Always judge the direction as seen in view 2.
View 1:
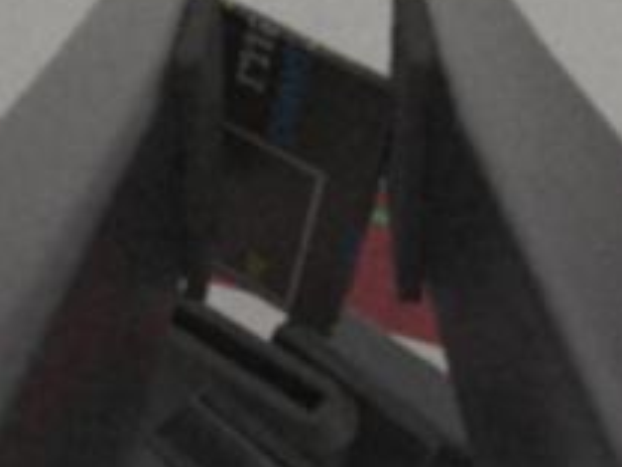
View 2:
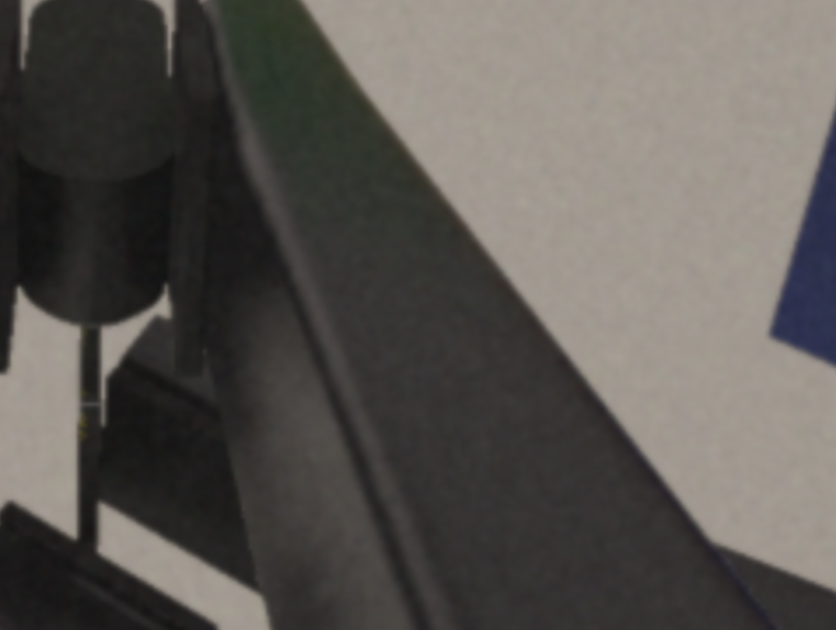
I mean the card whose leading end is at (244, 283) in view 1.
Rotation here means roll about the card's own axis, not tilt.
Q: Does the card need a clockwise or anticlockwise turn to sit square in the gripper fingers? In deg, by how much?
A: 33° clockwise
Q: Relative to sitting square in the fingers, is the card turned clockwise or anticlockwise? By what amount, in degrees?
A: 33° anticlockwise
